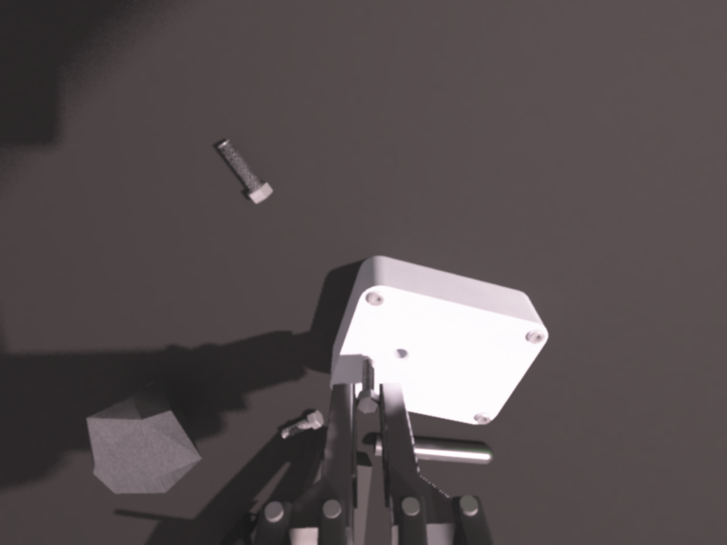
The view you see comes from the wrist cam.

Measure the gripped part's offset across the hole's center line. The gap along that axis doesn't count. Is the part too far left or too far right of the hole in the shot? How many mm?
Left, 12.7 mm
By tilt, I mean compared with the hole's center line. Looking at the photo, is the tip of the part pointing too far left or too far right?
It's pointing too far right.
